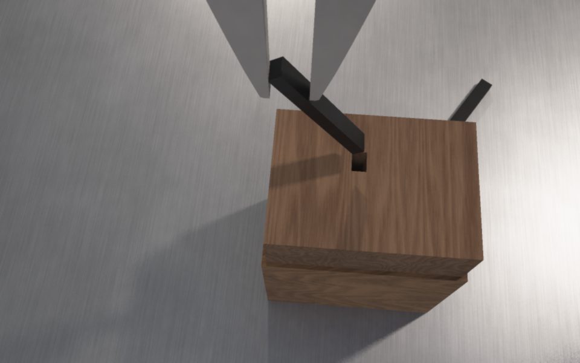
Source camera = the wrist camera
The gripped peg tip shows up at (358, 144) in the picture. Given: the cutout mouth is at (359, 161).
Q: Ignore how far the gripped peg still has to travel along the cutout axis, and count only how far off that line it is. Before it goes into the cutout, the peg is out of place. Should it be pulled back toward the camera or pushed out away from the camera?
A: Pulled back

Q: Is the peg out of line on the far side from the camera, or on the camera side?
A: On the far side from the camera, 2.6 mm.

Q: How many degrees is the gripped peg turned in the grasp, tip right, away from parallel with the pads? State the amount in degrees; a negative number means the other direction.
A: +32.6

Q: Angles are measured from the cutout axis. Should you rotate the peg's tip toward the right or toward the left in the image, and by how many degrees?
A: Toward the left, 31.7°

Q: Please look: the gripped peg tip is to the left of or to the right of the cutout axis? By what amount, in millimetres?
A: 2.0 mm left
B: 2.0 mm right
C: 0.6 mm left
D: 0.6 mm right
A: A

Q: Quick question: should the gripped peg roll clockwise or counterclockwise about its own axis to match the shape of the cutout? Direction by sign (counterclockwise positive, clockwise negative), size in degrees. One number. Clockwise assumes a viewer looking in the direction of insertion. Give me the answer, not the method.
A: -1.3

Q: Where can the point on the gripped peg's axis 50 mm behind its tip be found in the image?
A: (289, 81)

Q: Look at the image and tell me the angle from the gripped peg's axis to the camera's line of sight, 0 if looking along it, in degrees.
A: 36.8 degrees

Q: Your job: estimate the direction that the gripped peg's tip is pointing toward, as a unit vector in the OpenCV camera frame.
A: [0.54, 0.35, 0.77]

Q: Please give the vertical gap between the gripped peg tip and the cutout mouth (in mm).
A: 9.8 mm

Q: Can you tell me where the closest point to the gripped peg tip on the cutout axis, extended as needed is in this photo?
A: (362, 151)

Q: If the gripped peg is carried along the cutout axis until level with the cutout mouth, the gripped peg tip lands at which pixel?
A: (356, 155)

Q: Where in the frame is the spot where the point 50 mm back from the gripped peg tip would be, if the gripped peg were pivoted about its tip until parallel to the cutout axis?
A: (376, 72)
